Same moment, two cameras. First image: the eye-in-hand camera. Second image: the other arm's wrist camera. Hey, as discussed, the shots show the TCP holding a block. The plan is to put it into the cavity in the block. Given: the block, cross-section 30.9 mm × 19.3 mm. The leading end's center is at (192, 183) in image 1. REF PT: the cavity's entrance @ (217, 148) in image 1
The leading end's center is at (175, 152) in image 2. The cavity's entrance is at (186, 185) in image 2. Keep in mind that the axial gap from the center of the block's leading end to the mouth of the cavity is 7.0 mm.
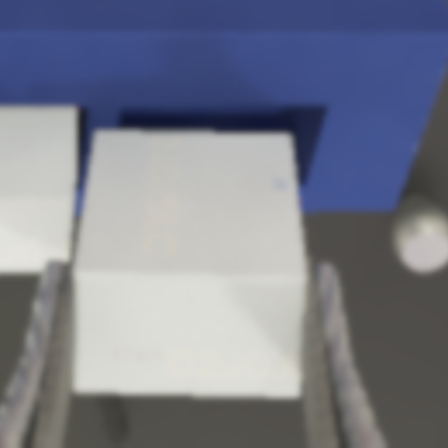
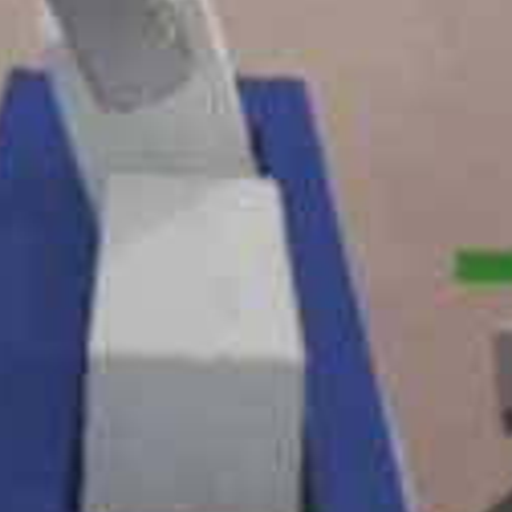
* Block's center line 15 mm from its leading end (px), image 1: (190, 258)
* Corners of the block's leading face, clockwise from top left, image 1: (99, 131), (287, 135), (282, 233), (99, 229)
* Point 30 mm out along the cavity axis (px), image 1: (236, 345)
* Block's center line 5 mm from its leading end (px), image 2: (164, 119)
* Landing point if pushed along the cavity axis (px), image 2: (173, 205)
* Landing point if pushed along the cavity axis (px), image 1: (189, 142)

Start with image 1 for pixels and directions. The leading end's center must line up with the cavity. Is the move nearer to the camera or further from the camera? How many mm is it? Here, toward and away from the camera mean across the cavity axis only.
2.6 mm further

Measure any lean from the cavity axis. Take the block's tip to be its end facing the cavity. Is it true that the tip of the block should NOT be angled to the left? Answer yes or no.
no

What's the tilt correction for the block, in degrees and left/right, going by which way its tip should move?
4° left

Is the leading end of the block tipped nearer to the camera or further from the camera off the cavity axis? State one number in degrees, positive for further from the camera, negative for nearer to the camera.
19

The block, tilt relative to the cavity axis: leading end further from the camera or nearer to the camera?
Further

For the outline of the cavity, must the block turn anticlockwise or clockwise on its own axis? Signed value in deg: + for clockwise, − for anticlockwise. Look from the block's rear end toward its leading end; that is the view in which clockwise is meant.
5

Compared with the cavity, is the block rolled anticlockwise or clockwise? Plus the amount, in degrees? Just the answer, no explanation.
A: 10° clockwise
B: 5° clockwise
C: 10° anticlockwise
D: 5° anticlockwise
D
